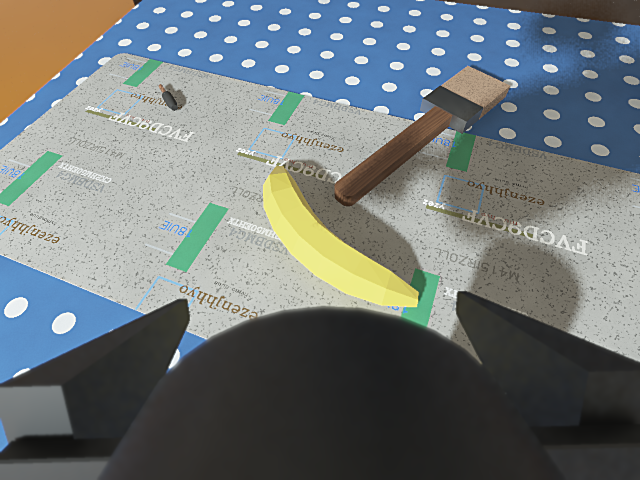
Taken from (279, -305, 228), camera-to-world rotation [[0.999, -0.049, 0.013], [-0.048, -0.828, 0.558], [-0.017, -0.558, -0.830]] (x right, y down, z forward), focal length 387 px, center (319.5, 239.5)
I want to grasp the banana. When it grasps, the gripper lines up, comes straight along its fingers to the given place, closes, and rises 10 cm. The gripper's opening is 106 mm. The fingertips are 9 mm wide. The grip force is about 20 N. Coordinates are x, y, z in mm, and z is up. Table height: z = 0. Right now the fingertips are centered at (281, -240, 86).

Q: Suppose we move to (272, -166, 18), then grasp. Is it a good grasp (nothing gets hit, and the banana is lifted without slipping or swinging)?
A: No.
